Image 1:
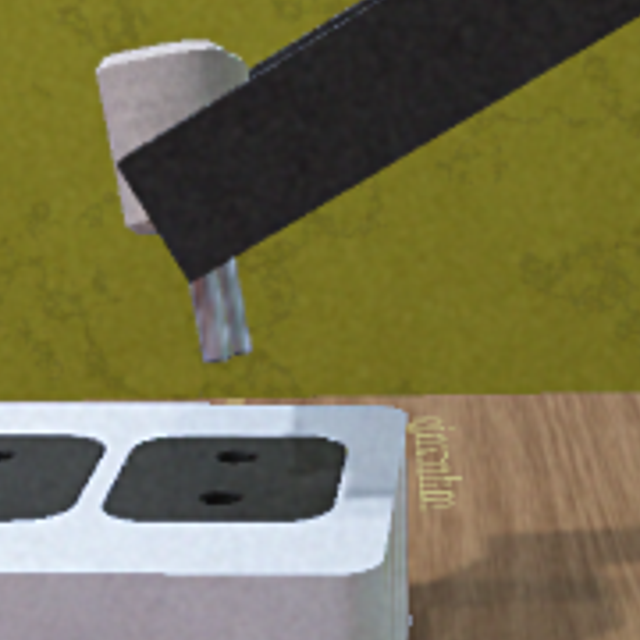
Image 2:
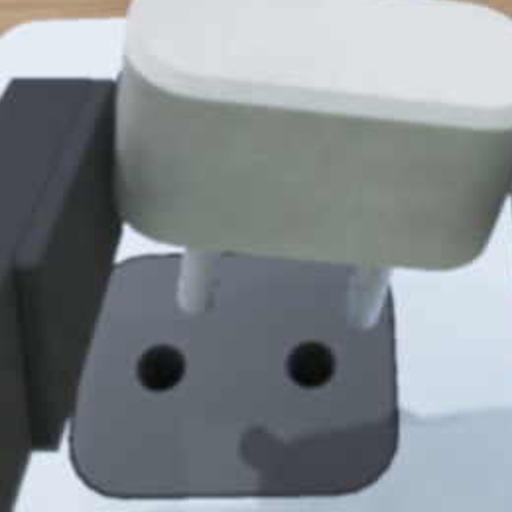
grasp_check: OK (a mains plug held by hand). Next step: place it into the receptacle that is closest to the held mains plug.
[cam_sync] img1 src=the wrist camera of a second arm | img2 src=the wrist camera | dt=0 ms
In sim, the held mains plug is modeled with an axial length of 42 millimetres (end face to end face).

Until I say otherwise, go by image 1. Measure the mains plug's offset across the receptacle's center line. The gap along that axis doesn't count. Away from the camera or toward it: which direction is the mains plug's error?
Away from the camera.
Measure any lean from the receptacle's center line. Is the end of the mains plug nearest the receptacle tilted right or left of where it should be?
right
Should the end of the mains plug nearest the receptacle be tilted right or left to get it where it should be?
left
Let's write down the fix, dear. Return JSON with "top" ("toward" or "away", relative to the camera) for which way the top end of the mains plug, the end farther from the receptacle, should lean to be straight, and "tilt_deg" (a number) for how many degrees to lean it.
{"top": "toward", "tilt_deg": 14}
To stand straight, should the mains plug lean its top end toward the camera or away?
toward
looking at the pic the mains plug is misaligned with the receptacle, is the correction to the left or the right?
to the left
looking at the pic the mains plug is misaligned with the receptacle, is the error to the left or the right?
to the right
